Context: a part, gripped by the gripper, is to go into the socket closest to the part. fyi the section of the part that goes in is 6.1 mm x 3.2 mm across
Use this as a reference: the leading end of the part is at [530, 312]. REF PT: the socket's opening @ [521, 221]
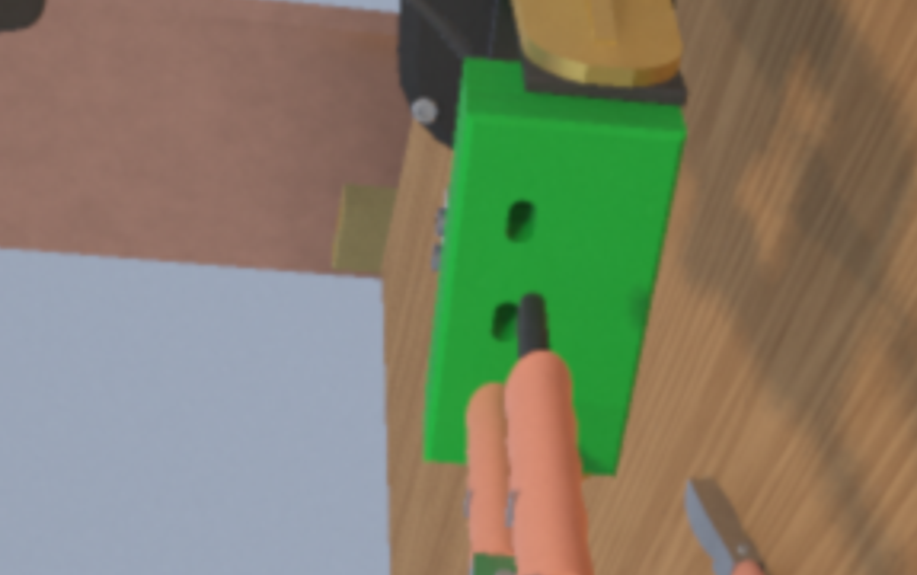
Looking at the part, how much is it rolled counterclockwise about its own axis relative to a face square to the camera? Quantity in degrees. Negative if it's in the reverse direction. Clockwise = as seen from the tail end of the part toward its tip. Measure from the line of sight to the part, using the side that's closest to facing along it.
-12
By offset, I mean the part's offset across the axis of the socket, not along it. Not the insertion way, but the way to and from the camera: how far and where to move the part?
3 mm farther from the camera
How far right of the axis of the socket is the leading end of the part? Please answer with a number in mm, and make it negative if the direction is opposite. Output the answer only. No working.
0
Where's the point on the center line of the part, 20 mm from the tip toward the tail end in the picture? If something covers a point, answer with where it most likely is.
[540, 416]
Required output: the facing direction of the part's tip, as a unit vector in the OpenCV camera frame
[0.00, -0.54, 0.84]
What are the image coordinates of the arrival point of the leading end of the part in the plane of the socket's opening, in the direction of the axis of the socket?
[521, 203]
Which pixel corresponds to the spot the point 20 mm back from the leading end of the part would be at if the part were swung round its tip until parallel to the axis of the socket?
[539, 416]
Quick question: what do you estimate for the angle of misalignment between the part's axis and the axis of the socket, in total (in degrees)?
0
